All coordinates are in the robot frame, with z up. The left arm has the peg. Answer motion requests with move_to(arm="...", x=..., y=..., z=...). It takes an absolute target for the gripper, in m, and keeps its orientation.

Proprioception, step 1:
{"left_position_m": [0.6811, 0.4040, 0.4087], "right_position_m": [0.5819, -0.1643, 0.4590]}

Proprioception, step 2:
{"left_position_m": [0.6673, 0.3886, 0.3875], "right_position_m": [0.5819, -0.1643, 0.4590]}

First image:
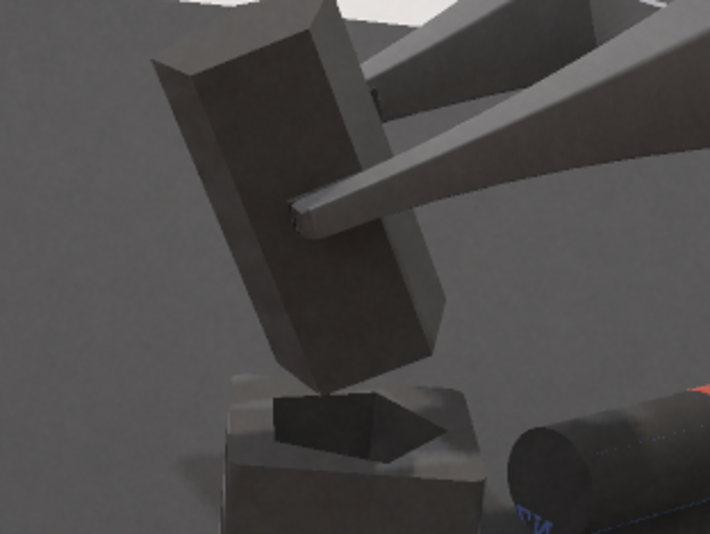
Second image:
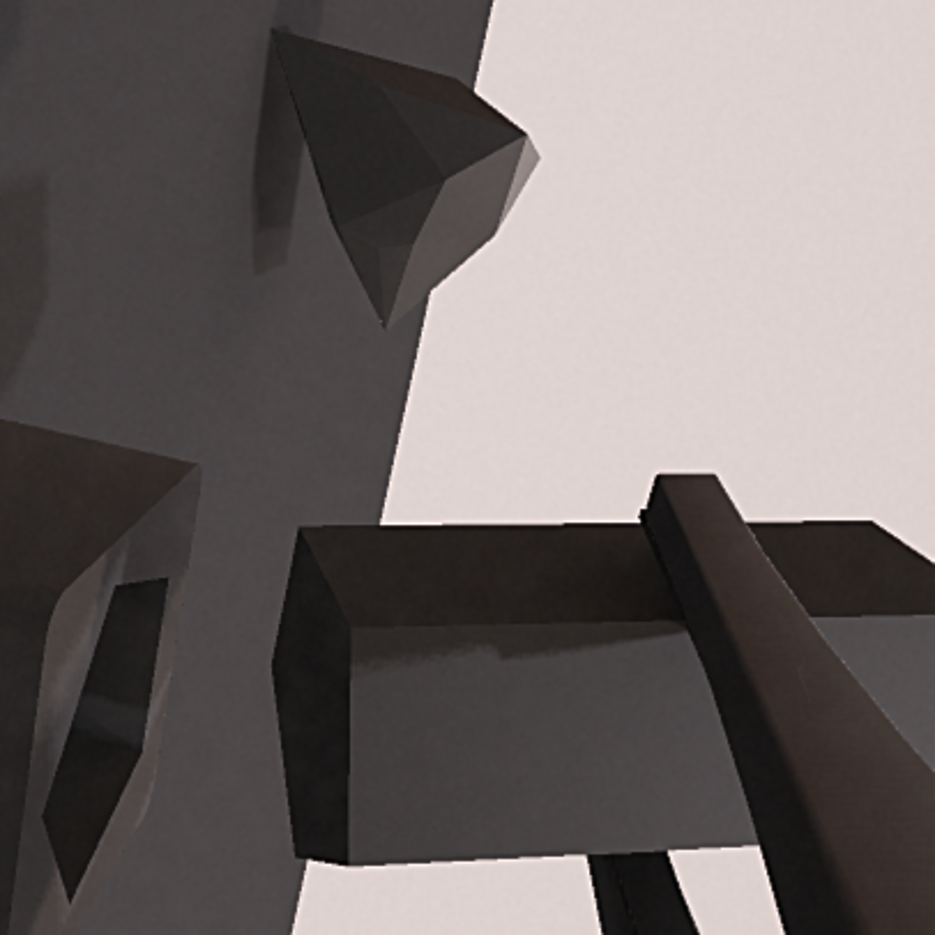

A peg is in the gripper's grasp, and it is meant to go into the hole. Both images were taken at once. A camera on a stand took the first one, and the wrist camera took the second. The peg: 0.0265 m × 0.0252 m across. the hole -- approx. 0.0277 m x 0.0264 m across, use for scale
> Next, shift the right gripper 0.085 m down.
move_to(arm="right", x=0.5819, y=-0.1643, z=0.3740)
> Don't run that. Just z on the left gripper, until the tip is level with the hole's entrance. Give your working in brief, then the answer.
Now at [0.6673, 0.3886, 0.3875]
Move by [0.0000, 0.0000, -0.0154]
x: 0.6673 + 0.0000 = 0.6673
y: 0.3886 + 0.0000 = 0.3886
z: 0.3875 - 0.0154 = 0.3721
Answer: move_to(arm="left", x=0.6673, y=0.3886, z=0.3721)
